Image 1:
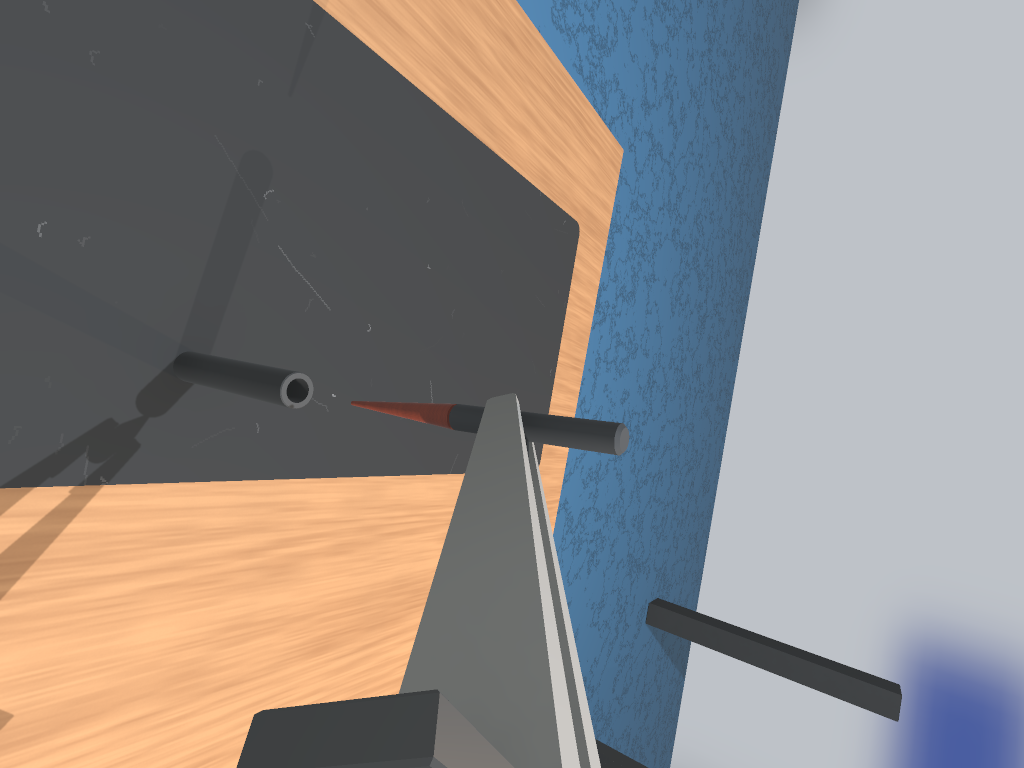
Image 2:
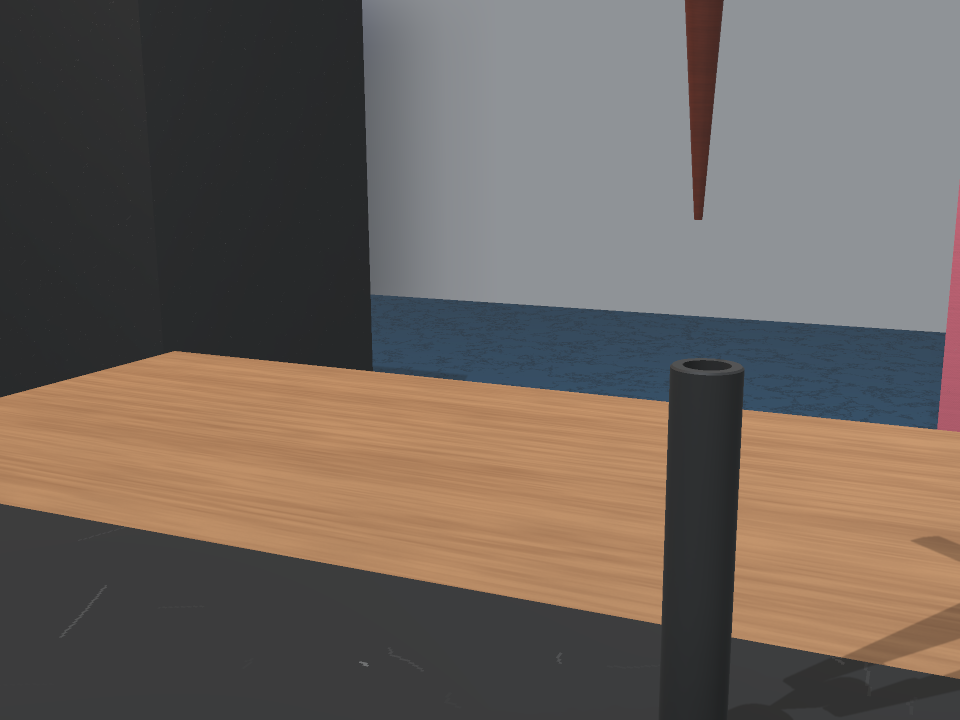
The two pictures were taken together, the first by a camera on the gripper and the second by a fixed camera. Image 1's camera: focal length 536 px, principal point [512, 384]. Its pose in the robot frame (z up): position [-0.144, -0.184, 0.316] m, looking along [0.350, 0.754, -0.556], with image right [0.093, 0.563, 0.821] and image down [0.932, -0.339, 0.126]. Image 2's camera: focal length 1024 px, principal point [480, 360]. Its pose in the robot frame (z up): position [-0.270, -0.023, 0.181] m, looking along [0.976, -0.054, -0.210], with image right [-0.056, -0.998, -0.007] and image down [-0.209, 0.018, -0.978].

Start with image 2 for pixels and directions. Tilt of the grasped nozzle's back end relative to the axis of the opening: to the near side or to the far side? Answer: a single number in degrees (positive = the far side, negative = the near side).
-3
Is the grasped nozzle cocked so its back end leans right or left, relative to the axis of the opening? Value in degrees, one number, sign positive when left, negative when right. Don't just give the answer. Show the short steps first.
Tip at [698, 219]
30 mm back along its center line: [702, 55]
If it were straight, that would be at [704, 55]
The difference has a component of 1.6 px left
At about 5.58 px/mm, that's 1.6 / 5.58 = 0.3 mm
Its back end leans asin(0.3 / 30) = 1° that way, so its tip points right
So: 1
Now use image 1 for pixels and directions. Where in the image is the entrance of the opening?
[297, 390]
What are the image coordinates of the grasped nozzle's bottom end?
[352, 402]
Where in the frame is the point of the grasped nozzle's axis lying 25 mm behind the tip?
[403, 409]
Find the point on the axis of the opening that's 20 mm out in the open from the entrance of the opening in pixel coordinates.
[331, 398]
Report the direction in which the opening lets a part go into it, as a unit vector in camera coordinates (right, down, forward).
[-0.82, -0.13, 0.56]
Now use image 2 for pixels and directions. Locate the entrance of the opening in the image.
[707, 365]
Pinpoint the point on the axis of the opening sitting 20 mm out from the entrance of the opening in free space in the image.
[711, 262]
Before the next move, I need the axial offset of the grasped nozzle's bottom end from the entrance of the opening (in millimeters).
28.1
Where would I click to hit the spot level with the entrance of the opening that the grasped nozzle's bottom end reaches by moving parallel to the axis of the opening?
[692, 363]
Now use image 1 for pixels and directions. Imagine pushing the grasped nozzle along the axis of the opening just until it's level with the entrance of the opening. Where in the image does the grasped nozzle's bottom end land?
[304, 392]
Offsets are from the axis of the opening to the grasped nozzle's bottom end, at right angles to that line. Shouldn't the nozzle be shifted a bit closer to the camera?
Yes
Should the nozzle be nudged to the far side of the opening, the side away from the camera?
No
